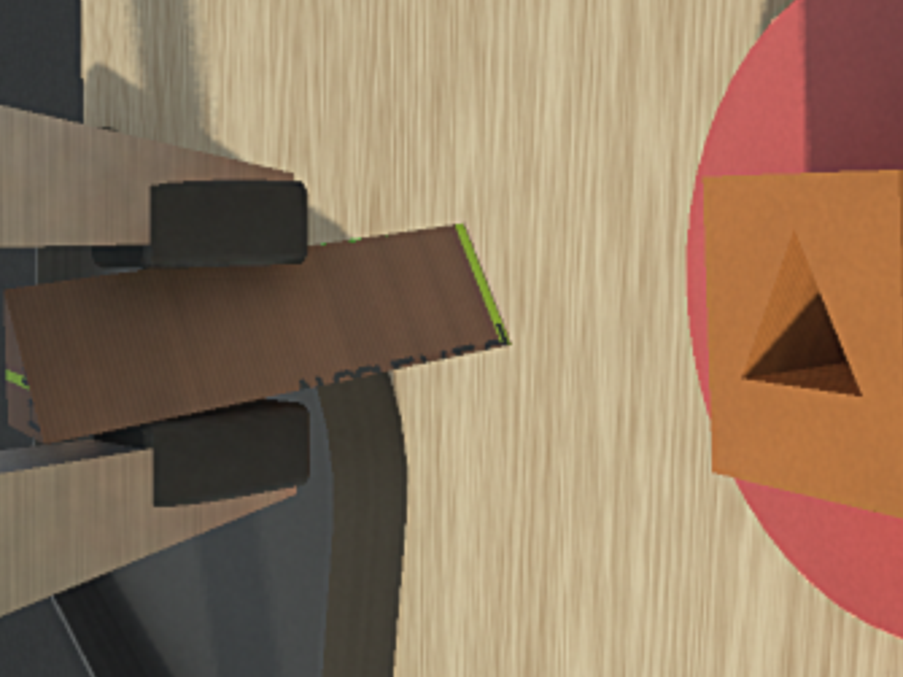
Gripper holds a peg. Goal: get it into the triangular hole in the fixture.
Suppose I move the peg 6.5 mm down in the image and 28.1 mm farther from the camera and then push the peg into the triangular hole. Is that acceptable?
No. That move goes the wrong way. Tilt the peg's rear end 5 deg up in the image, pivoting on its tip. Move the peg 6.5 mm down in the image and 28.1 mm closer to the camera. Then slide it straight in.
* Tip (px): x=473, y=301
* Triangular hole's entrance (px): x=797, y=334
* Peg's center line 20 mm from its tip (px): x=277, y=337
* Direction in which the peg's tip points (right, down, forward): [0.77, -0.13, 0.62]
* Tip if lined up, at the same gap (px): x=638, y=355
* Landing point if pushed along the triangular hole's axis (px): x=621, y=287
